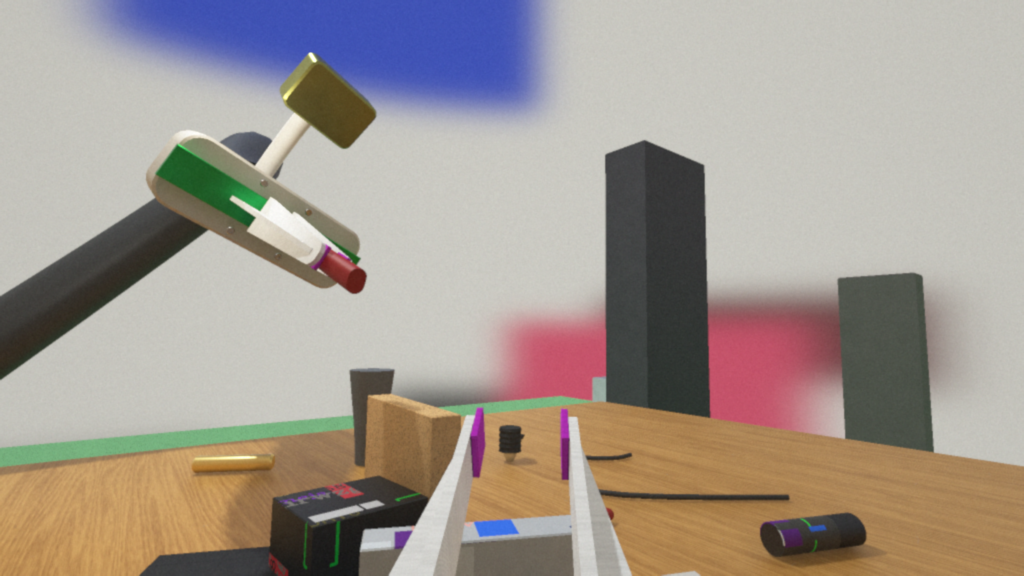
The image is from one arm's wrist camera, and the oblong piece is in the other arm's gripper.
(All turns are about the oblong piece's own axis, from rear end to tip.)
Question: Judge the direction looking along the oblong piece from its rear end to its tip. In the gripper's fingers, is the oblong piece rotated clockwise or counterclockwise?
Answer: Clockwise
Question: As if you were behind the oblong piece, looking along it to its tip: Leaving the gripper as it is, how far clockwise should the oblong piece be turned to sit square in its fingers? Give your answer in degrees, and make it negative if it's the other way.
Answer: -19.8
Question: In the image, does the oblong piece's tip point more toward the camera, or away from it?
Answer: Toward
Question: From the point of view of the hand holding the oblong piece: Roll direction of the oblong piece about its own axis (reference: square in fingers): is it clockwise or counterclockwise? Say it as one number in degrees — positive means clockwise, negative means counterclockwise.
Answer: 19.8
